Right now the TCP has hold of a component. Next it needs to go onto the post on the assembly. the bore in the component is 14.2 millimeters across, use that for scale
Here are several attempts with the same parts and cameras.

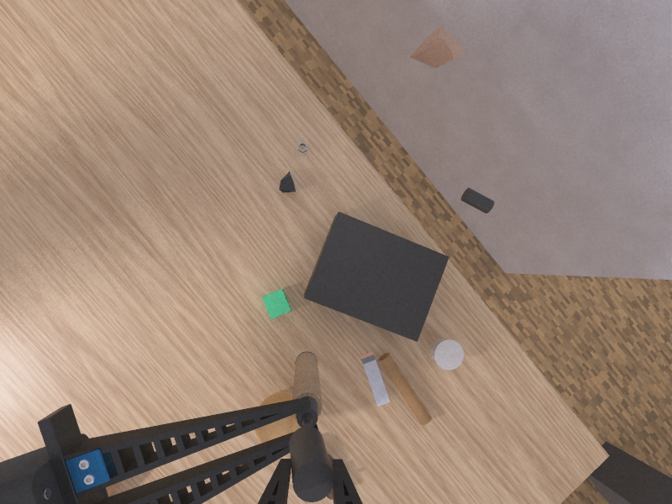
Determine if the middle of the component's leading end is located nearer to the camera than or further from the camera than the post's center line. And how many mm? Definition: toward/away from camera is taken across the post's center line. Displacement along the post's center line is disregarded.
2.7 mm nearer

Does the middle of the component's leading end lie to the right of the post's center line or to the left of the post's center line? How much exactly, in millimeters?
0.5 mm left

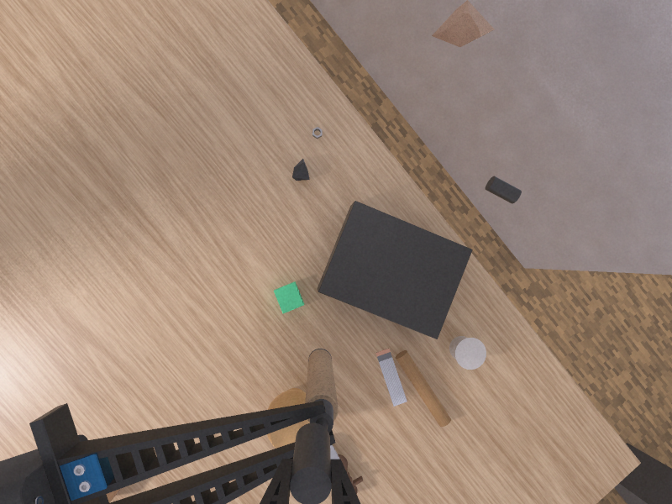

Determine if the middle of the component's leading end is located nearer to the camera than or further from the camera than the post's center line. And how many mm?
0.1 mm further

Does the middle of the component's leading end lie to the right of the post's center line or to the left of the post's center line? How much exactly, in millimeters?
4.4 mm left

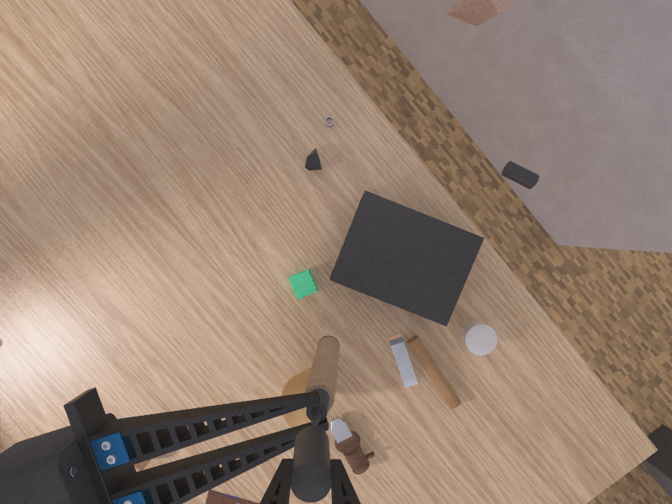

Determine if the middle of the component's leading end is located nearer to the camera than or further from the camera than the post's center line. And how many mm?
1.9 mm nearer

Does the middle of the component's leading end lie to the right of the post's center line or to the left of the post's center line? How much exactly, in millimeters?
0.5 mm right
